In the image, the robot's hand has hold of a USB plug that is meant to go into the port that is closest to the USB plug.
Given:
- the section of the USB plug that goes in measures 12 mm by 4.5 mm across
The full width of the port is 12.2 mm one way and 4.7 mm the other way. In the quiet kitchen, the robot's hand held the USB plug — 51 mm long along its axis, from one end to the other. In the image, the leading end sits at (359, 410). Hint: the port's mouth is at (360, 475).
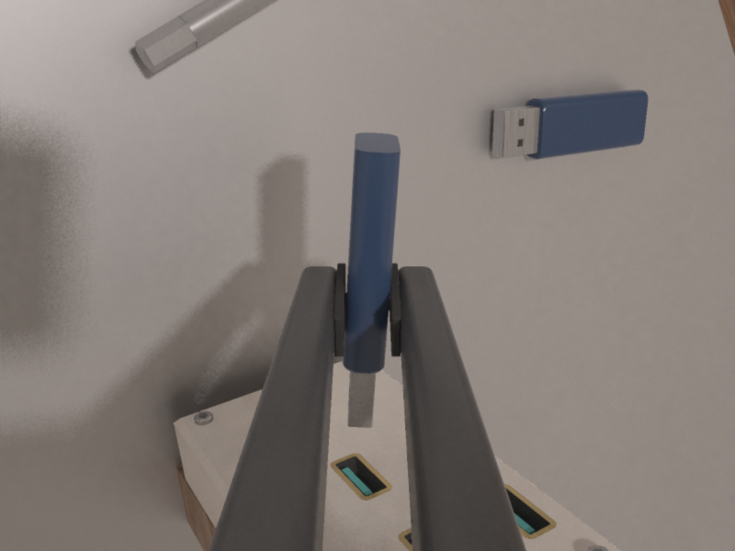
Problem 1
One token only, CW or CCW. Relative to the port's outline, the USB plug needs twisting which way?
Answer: CCW
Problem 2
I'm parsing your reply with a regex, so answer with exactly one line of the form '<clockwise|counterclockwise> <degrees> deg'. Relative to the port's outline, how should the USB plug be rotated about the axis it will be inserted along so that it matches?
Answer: counterclockwise 30 deg
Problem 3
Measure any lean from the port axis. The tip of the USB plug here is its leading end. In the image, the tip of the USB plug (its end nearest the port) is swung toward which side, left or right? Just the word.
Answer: left
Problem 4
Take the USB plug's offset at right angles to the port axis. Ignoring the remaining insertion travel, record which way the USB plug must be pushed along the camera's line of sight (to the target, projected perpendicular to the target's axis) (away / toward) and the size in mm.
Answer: Toward, 2.9 mm
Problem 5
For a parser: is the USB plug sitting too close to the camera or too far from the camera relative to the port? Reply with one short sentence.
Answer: It is too far from the camera.
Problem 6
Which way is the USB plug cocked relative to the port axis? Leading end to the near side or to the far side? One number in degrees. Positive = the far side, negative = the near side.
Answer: -1
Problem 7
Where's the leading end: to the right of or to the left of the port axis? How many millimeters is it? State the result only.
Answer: 1.2 mm right
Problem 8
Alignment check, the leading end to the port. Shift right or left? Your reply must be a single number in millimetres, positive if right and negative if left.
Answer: -1.2
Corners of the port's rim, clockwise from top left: (334, 464), (355, 455), (387, 487), (365, 497)
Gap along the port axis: 12.6 mm
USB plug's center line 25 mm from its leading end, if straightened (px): (347, 289)
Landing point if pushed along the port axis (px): (365, 465)
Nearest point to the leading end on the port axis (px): (354, 419)
